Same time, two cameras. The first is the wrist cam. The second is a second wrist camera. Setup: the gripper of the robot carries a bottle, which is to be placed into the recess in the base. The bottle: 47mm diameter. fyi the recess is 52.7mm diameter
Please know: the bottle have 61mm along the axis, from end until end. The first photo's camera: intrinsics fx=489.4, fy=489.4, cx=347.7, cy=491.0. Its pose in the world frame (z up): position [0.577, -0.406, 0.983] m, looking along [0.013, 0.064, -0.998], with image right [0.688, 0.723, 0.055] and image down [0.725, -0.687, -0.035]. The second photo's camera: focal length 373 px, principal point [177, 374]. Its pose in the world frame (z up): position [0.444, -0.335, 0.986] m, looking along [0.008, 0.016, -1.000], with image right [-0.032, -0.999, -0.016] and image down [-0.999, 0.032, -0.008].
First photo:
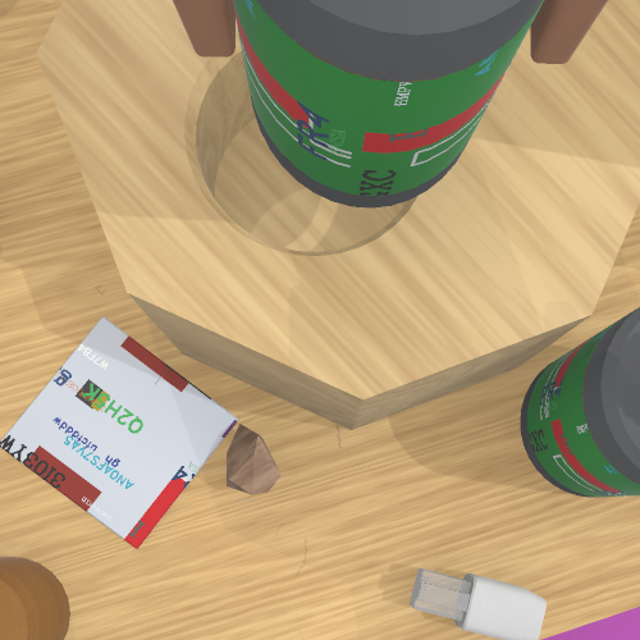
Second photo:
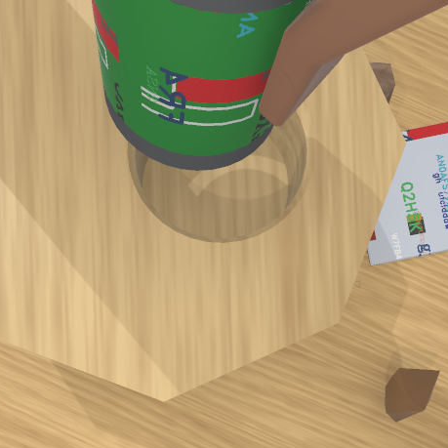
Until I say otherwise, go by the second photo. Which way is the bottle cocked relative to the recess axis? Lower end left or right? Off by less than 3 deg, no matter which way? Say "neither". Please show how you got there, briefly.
Lower end at [192, 95]
20 mm back along its center line: [202, 15]
If it were straight, that would be at [194, 26]
The difference has a component of 7.2 px right
At about 4.59 px/mm, that's 7.2 / 4.59 = 1.6 mm
Its rear end leans asin(1.6 / 20) = 5° that way, so its lower end points left
=> left
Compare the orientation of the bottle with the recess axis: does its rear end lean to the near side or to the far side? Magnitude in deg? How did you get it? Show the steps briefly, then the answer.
Lower end at [192, 95]
20 mm back along its center line: [202, 15]
If it were straight, that would be at [194, 26]
The difference has a component of 12.2 px to the far side
At about 4.57 px/mm, that's 12.2 / 4.57 = 2.7 mm
Its rear end leans asin(2.7 / 20) = 8° that way, so its lower end points to the near side
=> far side, 8 deg
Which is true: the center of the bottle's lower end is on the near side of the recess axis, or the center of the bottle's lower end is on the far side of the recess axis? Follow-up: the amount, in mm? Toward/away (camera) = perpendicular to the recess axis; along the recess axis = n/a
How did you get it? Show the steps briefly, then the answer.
The second photo: lower end at [192, 95], recess at [221, 149]
The first photo: lower end at [365, 91], recess at [310, 134]
Let g be the gap along the axis, d the offset away from the second photo's camera, and s the offset to the right in the second photo
s ≈ -9.6 mm
In the second photo it looks 11.1 mm out along the axis: 0.53 g + 0.85 d + 0.06 s = 11.1
In the first photo it looks 7.2 mm out along the axis: 0.62 g - 0.65 d - 0.45 s = 7.2
Solving: g = 11.5 mm, d = 6.6 mm
=> far side, 6.6 mm
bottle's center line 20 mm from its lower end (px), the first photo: [378, 8]
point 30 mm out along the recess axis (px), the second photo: [234, 65]
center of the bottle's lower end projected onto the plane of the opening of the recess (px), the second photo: [191, 125]
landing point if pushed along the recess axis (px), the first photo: [360, 134]
